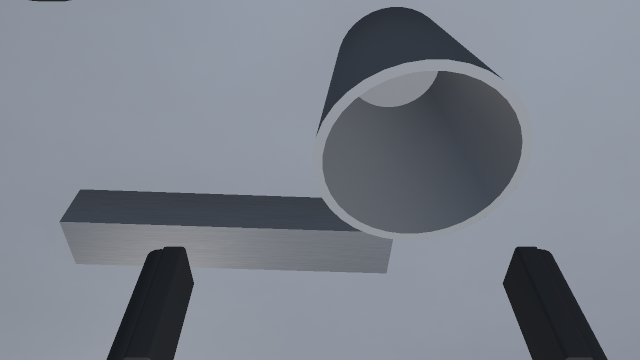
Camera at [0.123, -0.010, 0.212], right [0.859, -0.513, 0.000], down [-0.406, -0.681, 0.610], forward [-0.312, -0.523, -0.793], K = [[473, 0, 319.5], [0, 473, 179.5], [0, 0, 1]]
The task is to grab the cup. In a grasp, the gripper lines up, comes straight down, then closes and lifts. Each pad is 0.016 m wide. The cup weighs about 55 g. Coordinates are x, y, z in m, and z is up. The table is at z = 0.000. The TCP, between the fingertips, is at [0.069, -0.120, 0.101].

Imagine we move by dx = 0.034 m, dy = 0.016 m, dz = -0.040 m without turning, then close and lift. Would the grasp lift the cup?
Yes.

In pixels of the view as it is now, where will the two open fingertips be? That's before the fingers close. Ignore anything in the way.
[257, 125] and [551, 125]

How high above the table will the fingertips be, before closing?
0.061 m
